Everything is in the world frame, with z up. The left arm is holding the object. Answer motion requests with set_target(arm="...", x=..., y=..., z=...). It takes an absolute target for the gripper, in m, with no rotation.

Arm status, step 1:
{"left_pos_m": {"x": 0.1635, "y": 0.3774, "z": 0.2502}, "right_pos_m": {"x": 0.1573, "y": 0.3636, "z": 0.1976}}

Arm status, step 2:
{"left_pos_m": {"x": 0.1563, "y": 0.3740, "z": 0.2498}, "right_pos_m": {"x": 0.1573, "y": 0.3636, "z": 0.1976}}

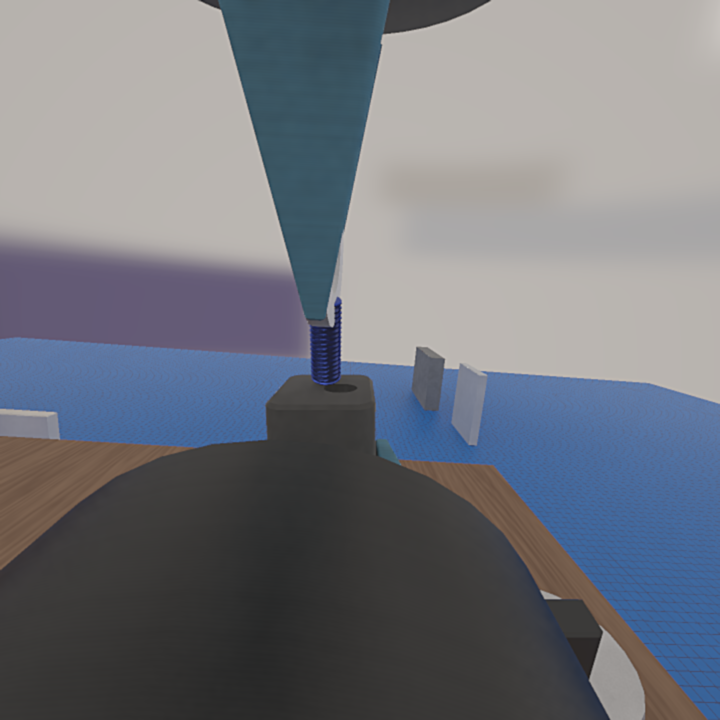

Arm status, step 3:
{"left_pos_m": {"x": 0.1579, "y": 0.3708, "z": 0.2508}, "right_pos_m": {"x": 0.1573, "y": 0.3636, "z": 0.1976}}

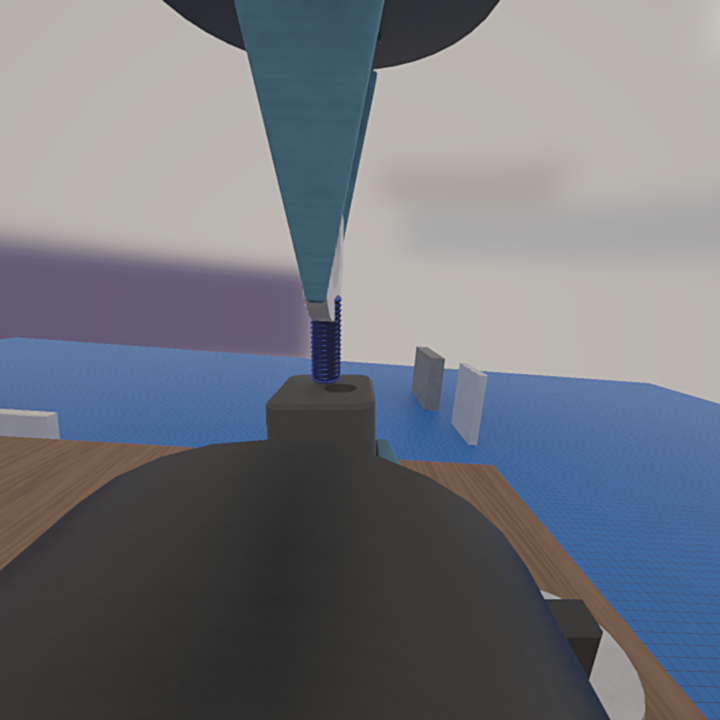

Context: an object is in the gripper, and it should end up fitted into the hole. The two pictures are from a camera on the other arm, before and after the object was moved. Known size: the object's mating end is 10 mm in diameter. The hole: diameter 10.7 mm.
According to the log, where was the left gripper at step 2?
{"x": 0.1563, "y": 0.3740, "z": 0.2498}
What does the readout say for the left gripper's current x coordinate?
0.1579 m
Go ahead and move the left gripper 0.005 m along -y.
set_target(arm="left", x=0.1579, y=0.3658, z=0.2508)
